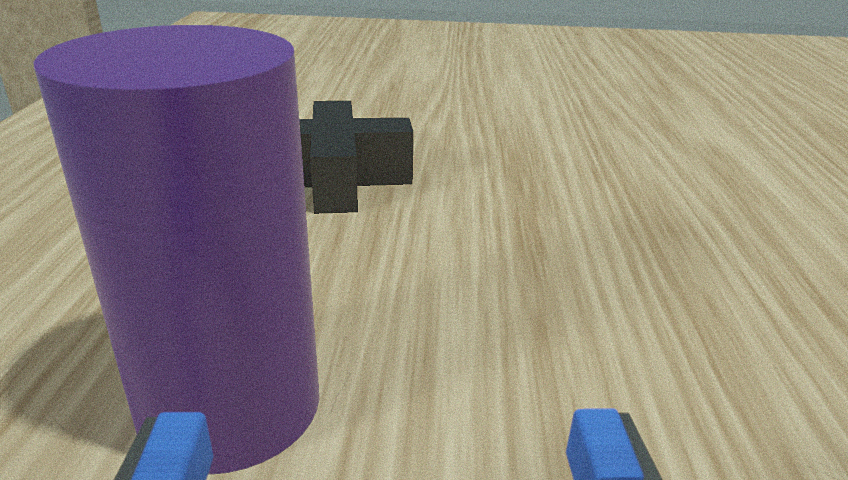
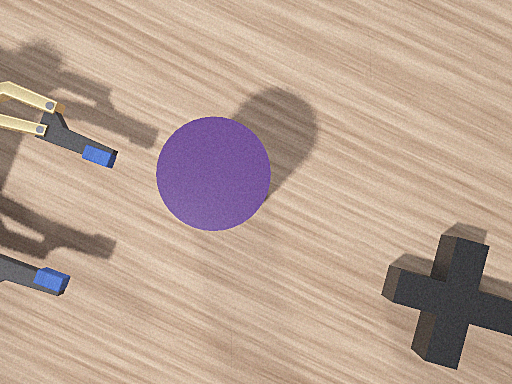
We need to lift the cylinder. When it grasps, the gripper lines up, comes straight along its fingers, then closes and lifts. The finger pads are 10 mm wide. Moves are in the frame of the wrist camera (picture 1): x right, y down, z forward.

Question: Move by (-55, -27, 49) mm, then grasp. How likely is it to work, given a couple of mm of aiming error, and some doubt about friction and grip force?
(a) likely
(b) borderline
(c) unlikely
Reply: a

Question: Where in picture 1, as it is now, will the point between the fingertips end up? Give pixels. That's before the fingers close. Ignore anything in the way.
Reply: (196, 279)

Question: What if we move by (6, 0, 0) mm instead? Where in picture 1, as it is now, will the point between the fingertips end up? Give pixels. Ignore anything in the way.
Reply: (420, 433)
